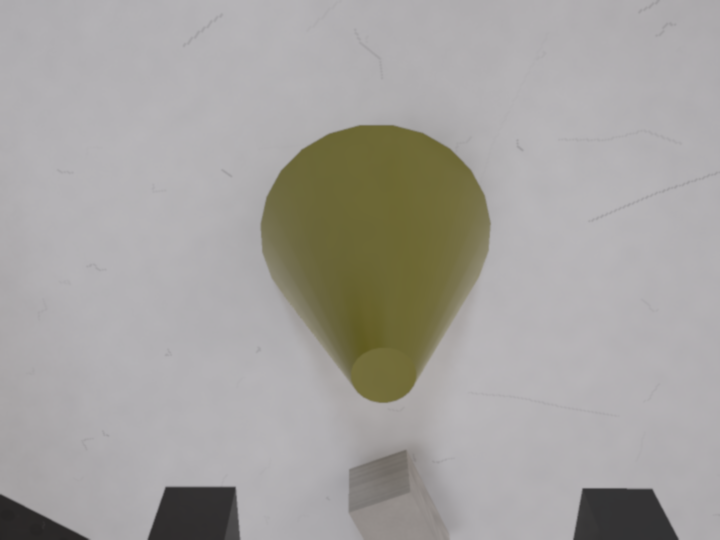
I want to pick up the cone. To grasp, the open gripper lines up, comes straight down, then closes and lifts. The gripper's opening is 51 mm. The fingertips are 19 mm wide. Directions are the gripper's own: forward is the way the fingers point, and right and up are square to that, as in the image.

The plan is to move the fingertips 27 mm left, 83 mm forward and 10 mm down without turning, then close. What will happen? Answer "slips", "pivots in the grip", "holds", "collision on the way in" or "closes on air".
collision on the way in

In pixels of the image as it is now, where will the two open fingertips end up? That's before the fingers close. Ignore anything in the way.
(187, 321) and (379, 322)

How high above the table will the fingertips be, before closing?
60 mm

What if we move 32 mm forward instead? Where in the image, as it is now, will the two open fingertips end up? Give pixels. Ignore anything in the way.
(265, 404) and (526, 405)

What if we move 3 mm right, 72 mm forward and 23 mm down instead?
(298, 385) and (495, 386)

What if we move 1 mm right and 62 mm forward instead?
(282, 328) and (502, 330)

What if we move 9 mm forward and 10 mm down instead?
(252, 531) and (549, 532)
